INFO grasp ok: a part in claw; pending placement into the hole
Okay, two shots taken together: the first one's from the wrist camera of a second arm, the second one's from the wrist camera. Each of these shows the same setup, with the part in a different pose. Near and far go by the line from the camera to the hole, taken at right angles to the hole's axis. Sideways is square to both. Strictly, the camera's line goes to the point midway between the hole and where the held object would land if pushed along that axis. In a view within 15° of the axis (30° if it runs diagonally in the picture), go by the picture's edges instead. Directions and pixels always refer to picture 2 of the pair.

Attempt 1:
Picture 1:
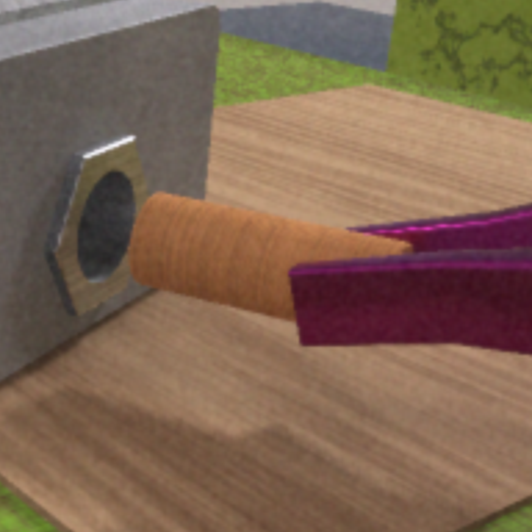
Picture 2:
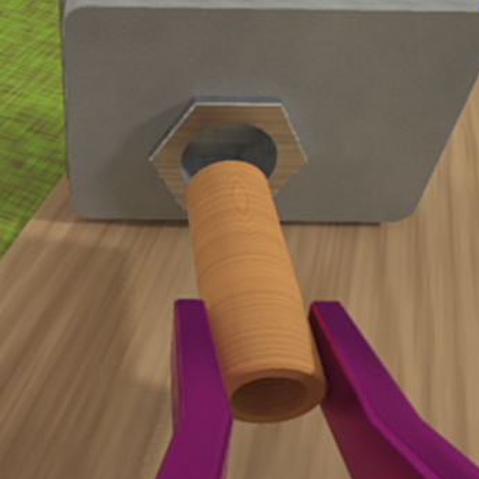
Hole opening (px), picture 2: (228,161)

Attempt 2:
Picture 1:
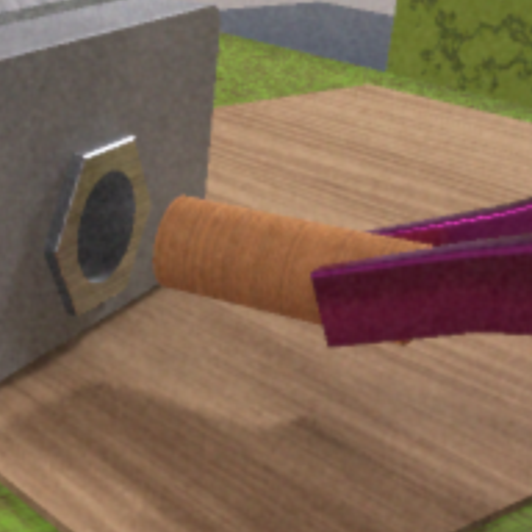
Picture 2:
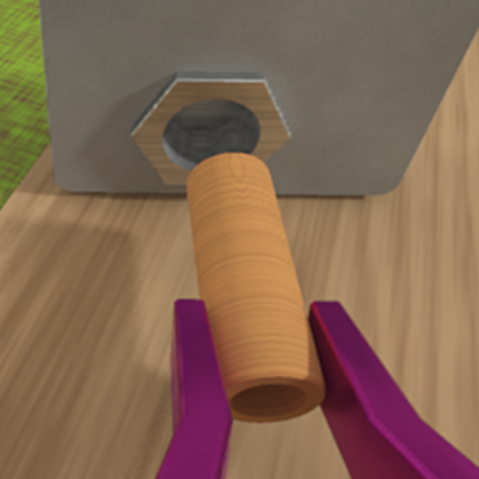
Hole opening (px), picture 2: (211,137)

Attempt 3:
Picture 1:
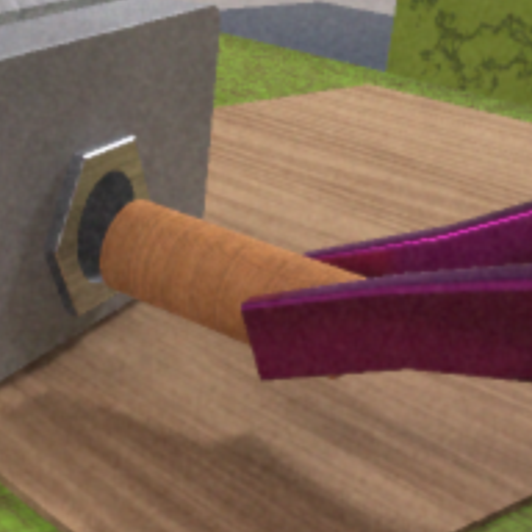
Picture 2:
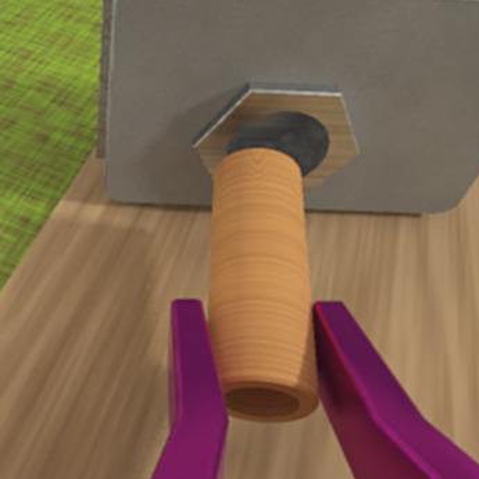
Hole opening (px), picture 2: (277,150)

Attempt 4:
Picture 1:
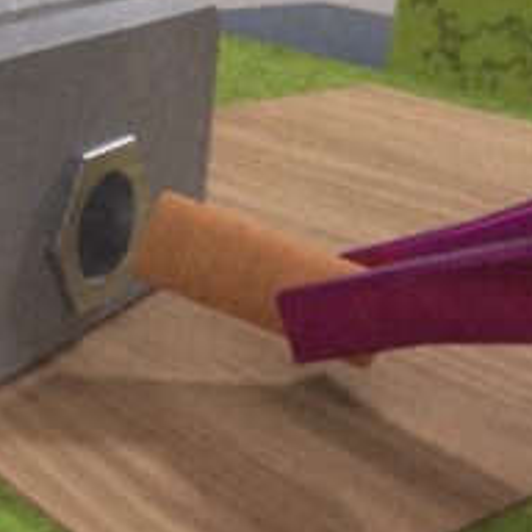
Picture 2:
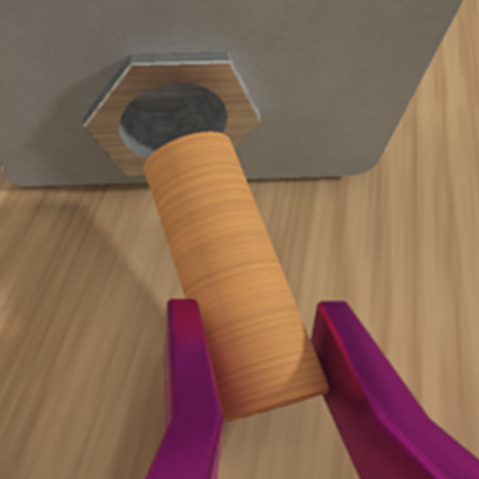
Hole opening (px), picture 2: (173,124)
